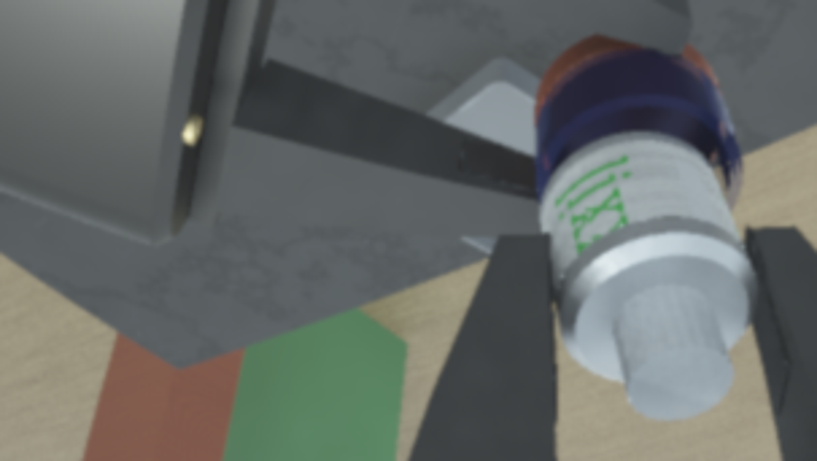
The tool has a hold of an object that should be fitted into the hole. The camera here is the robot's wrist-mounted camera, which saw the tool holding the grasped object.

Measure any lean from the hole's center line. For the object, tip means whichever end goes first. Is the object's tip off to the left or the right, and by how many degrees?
The left, 4°
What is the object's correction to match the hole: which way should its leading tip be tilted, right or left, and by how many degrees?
Right, 4 degrees
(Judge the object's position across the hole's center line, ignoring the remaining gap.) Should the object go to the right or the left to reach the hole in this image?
The right
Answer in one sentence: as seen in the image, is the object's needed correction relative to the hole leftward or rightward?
Its needed correction is rightward.
